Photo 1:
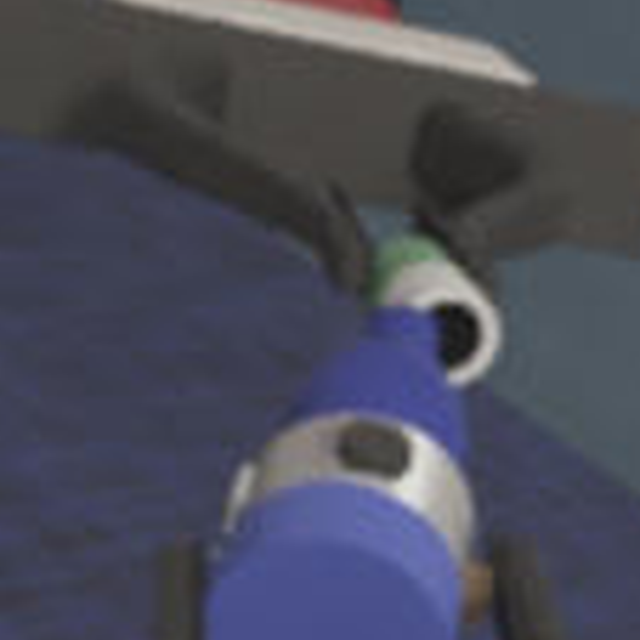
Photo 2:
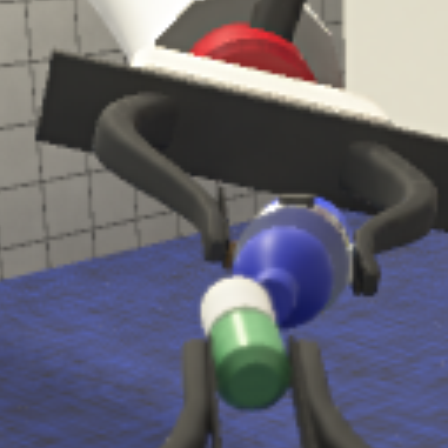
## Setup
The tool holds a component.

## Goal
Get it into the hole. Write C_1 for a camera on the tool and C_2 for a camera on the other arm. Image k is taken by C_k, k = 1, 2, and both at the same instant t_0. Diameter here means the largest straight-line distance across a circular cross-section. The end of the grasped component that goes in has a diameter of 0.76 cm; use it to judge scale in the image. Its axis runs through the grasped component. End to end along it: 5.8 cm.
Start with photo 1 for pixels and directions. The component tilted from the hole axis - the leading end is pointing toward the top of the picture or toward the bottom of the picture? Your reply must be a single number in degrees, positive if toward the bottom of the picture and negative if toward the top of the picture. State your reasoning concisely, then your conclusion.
Leading end at (401,335)
50 mm back along its center line: (336,597)
If it were straight, that would be at (516,497)
The difference has a component of 104.8 px toward the bottom of the picture
At about 11.35 px/mm, that's 104.8 / 11.35 = 9.2 mm
Its back end leans asin(9.2 / 50) = 11° that way, so its leading end points toward the top of the picture
Answer: -11

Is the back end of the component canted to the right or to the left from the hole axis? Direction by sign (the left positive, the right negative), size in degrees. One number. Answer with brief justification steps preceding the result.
Leading end at (401,335)
50 mm back along its center line: (336,597)
If it were straight, that would be at (516,497)
The difference has a component of 169.4 px to the left
At about 11.94 px/mm, that's 169.4 / 11.94 = 14.2 mm
Its back end leans asin(14.2 / 50) = 16° that way, so its leading end points to the right
Answer: +16

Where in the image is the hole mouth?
(447,336)

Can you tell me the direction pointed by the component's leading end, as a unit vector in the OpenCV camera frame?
[0.17, -0.52, 0.83]

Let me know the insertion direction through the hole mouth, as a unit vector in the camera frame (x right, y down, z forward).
[-0.11, -0.36, 0.93]

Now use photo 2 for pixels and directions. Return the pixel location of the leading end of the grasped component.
(268,302)

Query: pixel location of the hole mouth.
(235,309)

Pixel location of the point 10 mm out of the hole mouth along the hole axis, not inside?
(228,282)

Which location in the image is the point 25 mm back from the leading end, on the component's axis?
(284,275)

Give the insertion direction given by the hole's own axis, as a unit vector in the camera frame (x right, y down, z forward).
[0.08, 0.47, -0.88]

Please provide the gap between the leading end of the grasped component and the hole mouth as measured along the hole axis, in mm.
2.5

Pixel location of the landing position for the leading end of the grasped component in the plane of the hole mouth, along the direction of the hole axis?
(271,309)

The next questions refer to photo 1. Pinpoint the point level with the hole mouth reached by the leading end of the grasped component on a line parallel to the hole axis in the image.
(397,328)

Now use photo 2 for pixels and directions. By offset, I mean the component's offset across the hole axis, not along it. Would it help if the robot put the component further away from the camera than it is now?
No

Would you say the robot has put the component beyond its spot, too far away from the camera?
Yes
